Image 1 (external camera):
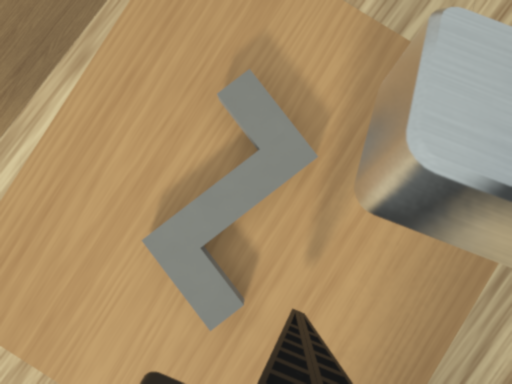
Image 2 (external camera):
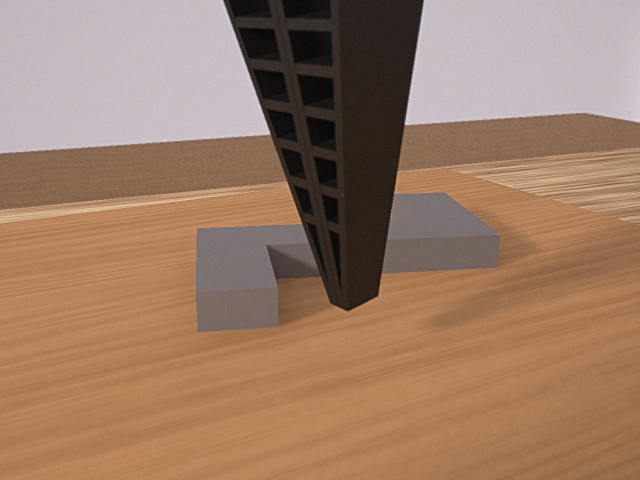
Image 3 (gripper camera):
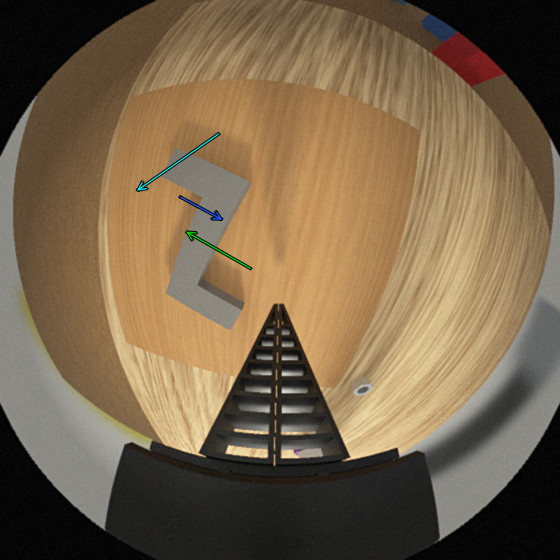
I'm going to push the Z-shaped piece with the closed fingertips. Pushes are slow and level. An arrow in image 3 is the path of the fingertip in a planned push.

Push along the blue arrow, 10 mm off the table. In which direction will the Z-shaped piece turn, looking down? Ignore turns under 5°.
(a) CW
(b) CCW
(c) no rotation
a
